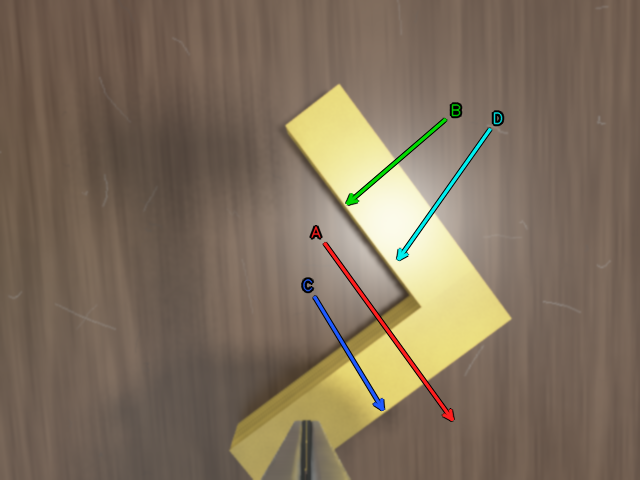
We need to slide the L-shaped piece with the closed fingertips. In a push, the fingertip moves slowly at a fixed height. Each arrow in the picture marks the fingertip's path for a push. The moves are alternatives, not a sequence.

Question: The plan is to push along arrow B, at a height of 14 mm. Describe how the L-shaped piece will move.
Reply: It slides, and turns counterclockwise by about 15° (seen from above).

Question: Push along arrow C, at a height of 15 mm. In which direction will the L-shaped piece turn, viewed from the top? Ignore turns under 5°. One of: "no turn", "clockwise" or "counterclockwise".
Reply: counterclockwise
